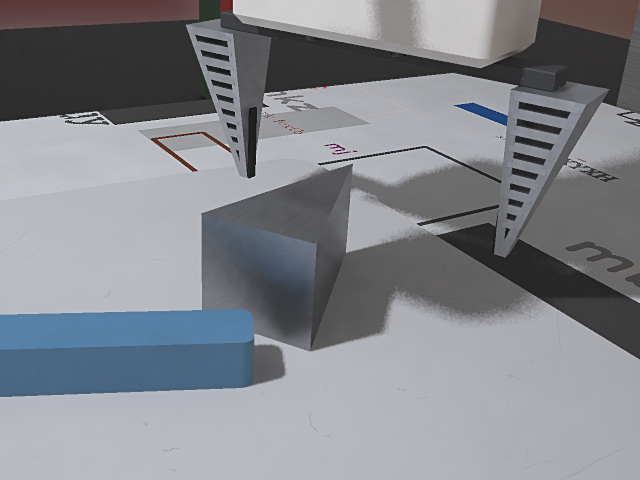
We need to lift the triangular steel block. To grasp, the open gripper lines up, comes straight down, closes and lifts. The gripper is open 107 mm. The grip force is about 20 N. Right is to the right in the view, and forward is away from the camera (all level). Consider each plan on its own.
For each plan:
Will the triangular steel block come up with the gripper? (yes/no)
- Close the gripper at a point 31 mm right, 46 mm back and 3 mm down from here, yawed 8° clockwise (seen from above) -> no
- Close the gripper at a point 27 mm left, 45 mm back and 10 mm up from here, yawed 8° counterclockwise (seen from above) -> yes
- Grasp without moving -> no
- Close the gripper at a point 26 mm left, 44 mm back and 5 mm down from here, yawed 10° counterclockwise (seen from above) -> yes
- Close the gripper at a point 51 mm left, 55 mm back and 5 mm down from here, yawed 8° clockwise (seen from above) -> no
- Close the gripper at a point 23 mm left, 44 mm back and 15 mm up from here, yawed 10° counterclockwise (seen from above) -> yes
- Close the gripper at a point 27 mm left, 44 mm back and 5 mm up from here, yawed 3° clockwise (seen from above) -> yes
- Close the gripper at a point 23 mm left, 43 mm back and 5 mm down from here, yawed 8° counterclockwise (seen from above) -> yes
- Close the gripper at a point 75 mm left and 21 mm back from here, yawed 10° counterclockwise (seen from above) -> no
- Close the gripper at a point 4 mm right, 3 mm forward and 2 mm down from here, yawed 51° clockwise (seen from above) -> no
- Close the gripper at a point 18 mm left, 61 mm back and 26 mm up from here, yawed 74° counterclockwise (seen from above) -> no
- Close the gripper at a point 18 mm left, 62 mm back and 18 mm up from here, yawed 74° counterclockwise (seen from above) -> no
